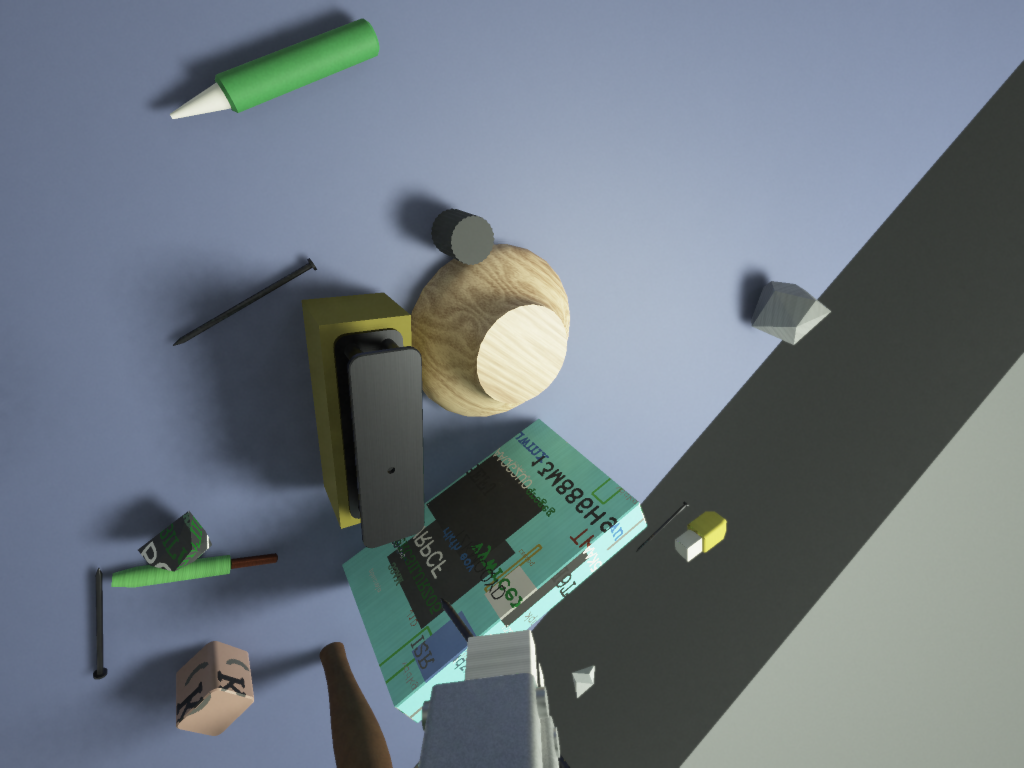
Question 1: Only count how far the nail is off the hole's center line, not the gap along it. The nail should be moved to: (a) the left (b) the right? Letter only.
b

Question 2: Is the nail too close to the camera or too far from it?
Too far

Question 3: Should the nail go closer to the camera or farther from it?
Closer

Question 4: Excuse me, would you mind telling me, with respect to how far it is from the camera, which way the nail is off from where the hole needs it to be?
Too far from the camera

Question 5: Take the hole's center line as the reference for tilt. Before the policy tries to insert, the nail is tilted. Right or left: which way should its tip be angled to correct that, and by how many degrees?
Right, 5 degrees
